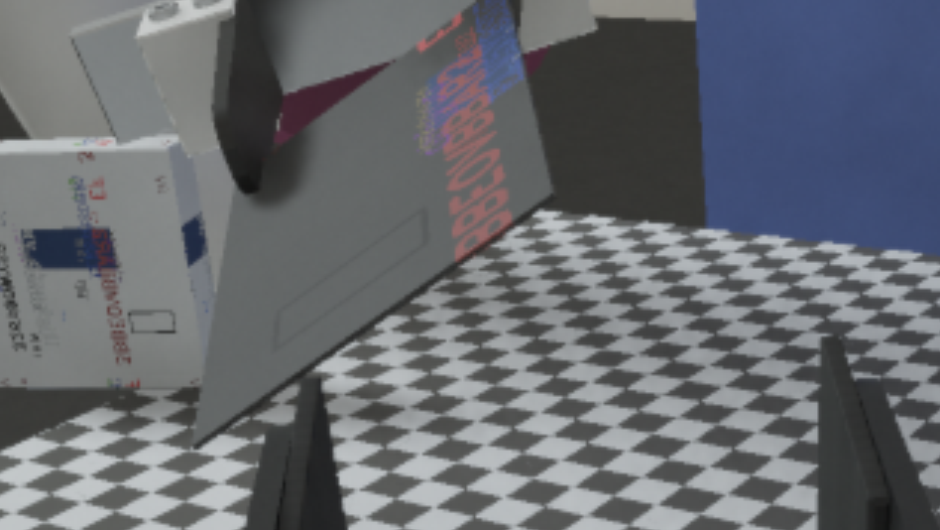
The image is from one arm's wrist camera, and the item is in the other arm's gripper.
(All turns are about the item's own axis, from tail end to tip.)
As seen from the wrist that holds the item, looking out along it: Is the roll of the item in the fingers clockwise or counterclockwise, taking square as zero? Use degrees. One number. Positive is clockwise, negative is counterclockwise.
19
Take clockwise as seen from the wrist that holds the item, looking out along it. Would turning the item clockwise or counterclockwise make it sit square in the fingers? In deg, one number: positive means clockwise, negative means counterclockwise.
-19
